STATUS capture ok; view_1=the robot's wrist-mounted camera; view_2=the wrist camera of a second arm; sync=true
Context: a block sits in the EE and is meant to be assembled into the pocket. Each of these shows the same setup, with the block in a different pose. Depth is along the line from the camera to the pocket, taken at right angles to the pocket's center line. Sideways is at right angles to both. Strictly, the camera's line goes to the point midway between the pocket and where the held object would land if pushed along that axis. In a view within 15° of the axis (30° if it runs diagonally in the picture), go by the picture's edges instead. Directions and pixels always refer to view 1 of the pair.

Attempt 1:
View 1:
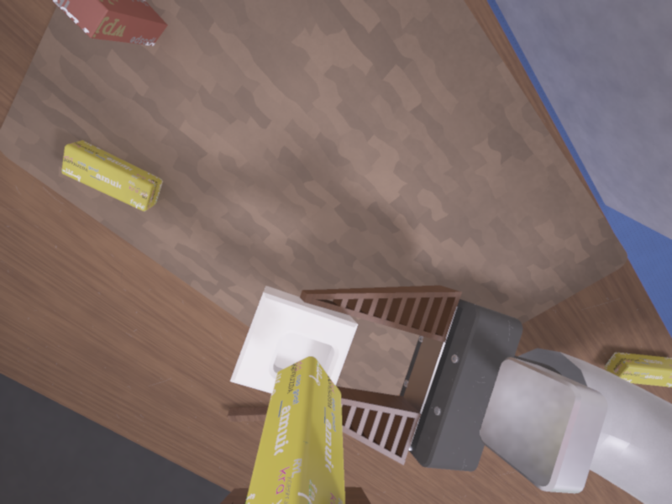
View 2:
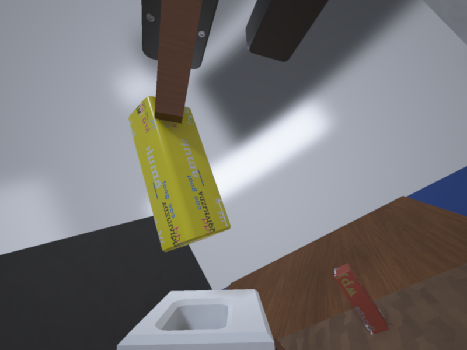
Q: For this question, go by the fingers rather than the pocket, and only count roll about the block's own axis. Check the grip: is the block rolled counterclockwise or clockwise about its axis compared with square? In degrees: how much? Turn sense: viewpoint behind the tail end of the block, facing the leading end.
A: Counterclockwise, 30°
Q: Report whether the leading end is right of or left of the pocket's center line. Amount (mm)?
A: Right, 0.1 mm
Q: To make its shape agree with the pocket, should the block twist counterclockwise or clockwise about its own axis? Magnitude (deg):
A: Counterclockwise, 38°
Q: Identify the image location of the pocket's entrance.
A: [304, 360]
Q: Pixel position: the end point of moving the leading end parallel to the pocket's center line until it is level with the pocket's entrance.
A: [304, 360]

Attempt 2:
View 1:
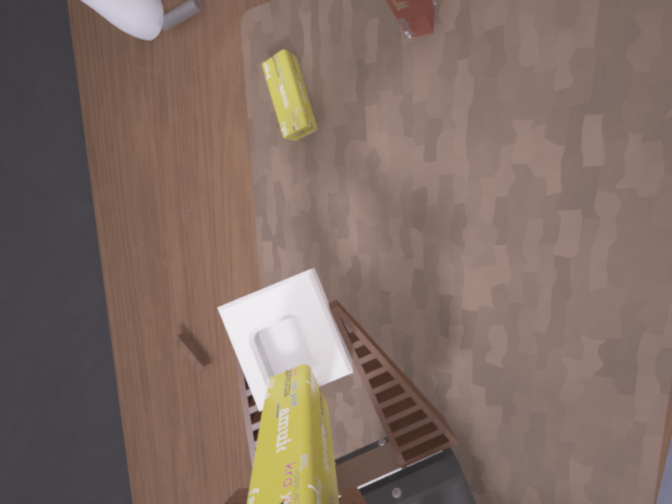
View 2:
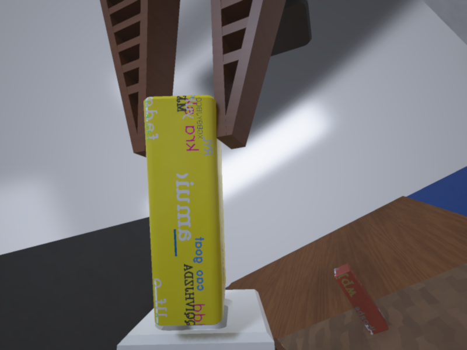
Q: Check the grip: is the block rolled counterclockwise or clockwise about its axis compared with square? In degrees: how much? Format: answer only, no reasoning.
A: Counterclockwise, 21°
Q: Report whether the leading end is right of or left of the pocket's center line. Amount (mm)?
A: Right, 12.0 mm
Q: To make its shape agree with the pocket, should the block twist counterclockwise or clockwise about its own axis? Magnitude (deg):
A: 0°
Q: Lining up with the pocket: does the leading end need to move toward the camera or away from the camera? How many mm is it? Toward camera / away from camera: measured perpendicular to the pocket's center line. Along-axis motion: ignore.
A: Toward, 10.7 mm
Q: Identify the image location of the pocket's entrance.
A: [284, 353]
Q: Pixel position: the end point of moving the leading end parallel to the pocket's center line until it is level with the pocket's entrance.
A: [300, 385]
